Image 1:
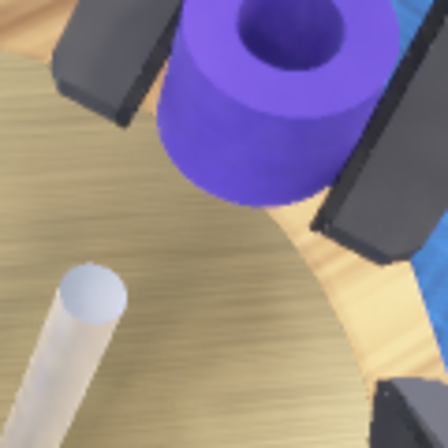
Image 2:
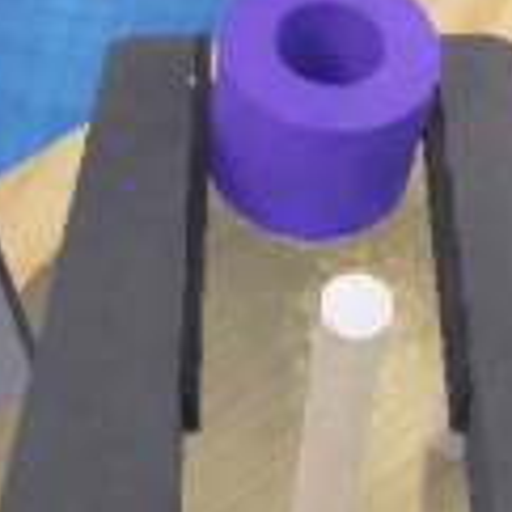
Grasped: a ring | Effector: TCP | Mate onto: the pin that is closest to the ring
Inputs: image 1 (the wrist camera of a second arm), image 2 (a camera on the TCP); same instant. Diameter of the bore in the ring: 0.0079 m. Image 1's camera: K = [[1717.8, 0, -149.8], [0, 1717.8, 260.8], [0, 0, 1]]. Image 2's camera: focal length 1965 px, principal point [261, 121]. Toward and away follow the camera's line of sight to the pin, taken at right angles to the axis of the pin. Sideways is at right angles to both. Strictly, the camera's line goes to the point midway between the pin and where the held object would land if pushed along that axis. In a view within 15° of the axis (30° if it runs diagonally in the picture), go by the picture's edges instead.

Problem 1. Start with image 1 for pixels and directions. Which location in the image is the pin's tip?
[93, 293]
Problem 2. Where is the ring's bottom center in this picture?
[254, 123]
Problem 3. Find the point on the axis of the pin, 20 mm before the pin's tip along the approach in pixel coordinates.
[140, 181]
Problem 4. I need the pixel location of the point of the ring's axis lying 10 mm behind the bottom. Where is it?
[281, 52]
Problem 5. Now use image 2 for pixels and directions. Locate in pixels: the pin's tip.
[356, 305]
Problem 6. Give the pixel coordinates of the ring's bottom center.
[307, 157]
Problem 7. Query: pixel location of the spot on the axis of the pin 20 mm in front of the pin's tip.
[376, 189]
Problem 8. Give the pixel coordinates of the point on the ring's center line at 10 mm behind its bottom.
[324, 73]
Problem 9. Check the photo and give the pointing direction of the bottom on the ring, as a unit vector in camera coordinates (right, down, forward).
[-0.10, 0.61, 0.78]
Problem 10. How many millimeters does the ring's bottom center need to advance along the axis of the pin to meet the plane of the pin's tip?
29.8 mm
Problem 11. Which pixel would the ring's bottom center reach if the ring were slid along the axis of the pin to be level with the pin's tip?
[288, 337]
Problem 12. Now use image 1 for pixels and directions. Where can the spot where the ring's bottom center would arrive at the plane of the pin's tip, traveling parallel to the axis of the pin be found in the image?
[165, 299]
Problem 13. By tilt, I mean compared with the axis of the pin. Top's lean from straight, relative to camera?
4.4° toward the camera.
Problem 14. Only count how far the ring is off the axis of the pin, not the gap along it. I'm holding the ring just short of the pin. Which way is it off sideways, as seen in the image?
Right.
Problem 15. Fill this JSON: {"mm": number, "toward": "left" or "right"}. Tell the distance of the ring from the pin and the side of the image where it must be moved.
{"mm": 6.4, "toward": "left"}
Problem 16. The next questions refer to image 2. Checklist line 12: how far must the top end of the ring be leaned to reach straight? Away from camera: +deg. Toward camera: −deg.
-5.1°
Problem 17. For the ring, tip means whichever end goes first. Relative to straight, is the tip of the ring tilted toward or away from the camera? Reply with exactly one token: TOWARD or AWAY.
TOWARD
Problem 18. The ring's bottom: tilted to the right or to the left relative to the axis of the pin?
left
